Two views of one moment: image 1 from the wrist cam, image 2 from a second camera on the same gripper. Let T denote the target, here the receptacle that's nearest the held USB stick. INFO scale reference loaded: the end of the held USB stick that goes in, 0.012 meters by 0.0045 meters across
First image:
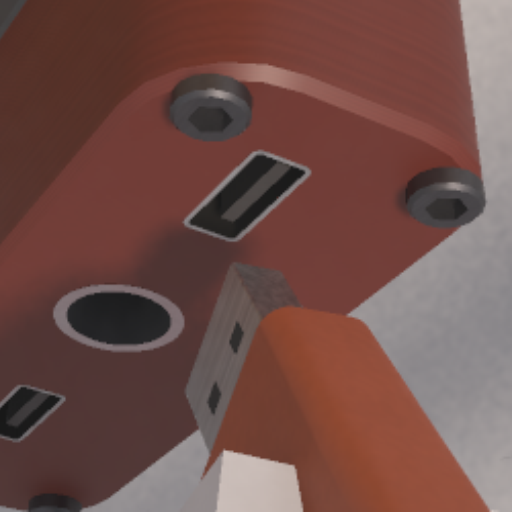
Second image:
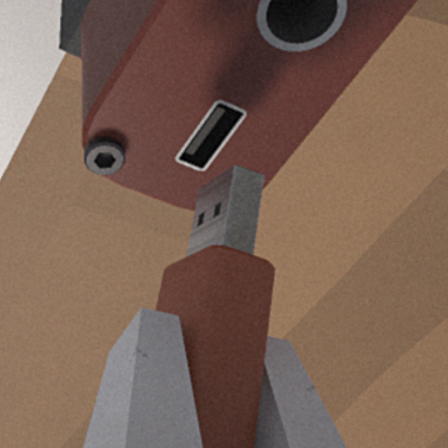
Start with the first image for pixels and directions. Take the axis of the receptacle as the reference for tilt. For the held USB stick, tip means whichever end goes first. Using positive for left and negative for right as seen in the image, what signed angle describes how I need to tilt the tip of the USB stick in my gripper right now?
-17°
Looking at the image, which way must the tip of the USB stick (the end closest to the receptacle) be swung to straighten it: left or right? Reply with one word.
right
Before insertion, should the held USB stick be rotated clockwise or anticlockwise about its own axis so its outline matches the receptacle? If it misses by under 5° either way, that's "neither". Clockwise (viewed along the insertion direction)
Clockwise
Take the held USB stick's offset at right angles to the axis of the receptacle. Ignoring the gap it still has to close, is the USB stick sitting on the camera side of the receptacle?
No
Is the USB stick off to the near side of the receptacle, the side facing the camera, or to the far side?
far
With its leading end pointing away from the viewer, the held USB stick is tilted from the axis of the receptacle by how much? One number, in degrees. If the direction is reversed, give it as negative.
28
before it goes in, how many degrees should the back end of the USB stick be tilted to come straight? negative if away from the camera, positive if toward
-28°
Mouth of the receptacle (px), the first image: (245, 197)
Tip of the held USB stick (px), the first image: (232, 331)
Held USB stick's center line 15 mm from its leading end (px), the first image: (290, 449)
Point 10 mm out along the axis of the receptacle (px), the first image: (242, 302)
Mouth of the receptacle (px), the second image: (210, 136)
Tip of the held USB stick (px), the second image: (230, 181)
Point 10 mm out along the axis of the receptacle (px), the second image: (221, 178)
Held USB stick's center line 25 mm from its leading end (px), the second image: (199, 371)
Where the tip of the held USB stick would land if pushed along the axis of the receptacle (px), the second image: (215, 130)
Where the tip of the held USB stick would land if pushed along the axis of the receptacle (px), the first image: (236, 205)
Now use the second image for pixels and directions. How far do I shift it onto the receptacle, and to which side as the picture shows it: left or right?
1.1 mm to the left
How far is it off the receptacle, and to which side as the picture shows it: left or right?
1.1 mm to the right
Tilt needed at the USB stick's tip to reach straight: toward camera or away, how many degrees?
Away, 23°
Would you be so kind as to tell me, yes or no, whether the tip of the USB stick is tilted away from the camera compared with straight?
No
